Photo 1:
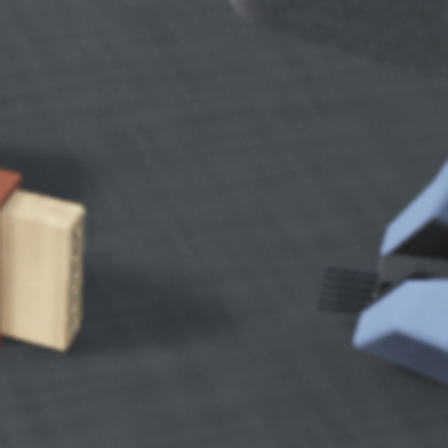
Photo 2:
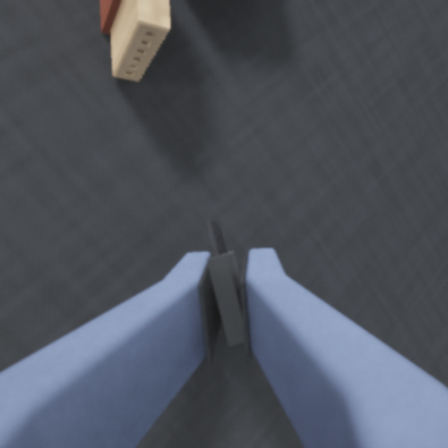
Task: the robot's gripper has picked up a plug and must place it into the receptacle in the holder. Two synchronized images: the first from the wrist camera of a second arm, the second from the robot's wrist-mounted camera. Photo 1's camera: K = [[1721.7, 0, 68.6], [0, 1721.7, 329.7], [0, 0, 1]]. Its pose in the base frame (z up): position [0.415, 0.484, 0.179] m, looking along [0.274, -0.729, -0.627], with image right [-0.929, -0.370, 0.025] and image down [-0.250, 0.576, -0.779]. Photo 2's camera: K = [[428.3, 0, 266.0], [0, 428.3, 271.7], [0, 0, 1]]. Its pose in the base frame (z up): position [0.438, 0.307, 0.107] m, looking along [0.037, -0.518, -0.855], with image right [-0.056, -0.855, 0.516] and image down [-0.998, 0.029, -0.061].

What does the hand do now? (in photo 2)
Tilt the plug's tail end 12 degrees left and 4 degrees closer to the camera, pivoting on its tip. Roll it 32 degrees clockwise, as seen from its tail end. Shift the plug 14.9 mm left and 7.4 mm closer to the camera. Then slide it straight in.
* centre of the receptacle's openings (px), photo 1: (75, 280)
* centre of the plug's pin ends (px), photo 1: (321, 286)
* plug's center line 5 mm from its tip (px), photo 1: (352, 289)
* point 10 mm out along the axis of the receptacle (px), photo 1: (134, 295)
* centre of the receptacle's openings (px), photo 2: (139, 56)
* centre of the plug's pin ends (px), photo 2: (212, 220)
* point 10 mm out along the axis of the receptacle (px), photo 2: (141, 100)
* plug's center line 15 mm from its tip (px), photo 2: (228, 280)
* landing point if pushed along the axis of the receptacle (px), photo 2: (205, 75)
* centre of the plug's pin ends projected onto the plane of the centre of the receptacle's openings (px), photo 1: (111, 233)
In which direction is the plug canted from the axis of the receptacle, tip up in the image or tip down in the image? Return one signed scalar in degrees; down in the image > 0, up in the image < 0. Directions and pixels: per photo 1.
8
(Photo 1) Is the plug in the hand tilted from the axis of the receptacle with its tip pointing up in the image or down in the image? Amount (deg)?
8 degrees down
